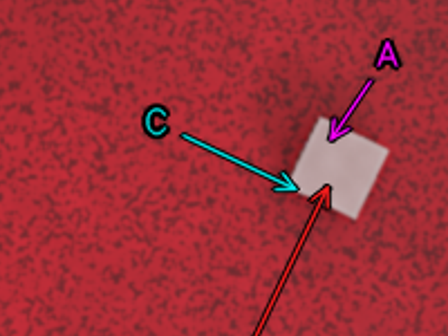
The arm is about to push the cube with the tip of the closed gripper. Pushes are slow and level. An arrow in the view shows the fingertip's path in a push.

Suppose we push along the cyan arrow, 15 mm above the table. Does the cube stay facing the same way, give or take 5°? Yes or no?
No
